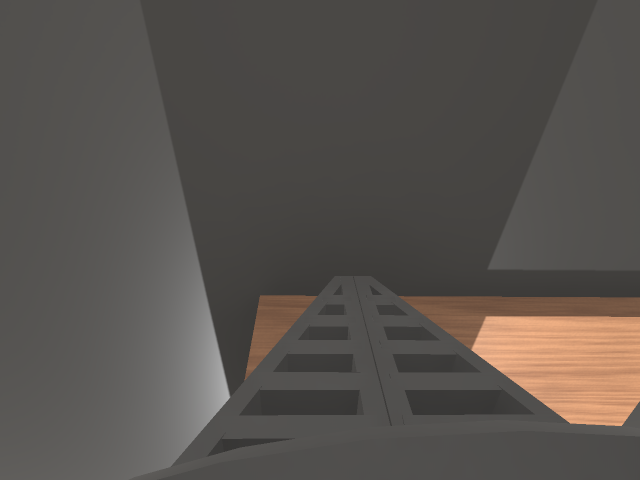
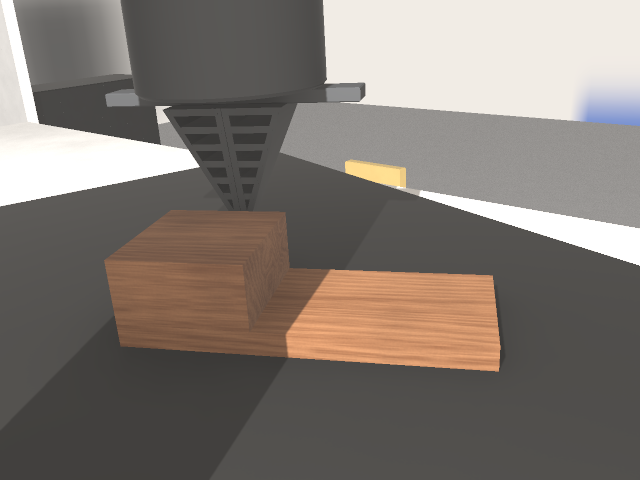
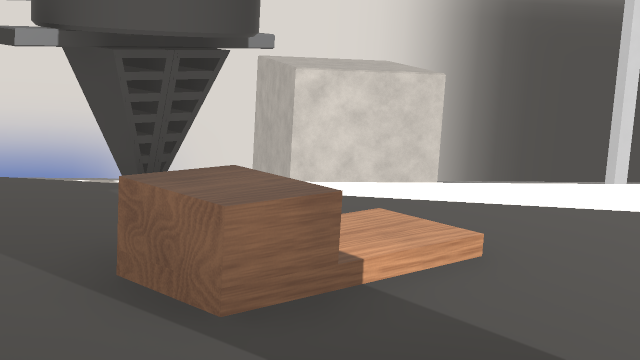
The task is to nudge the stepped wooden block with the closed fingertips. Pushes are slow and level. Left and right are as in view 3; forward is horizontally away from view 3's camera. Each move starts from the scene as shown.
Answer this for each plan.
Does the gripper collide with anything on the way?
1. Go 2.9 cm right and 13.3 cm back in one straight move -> Yes.
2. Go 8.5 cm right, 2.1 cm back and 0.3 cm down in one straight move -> Yes.
